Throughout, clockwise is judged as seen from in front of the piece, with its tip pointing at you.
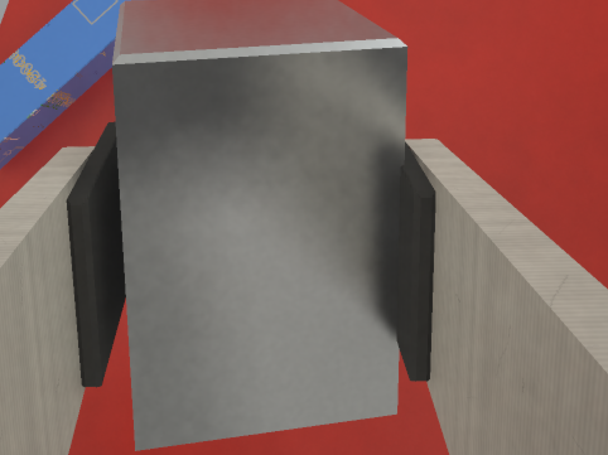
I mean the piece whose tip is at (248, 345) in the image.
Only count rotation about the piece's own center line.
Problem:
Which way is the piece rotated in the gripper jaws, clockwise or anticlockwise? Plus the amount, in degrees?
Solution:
Clockwise, 9 degrees
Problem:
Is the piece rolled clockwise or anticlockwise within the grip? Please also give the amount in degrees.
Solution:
Clockwise, 9 degrees
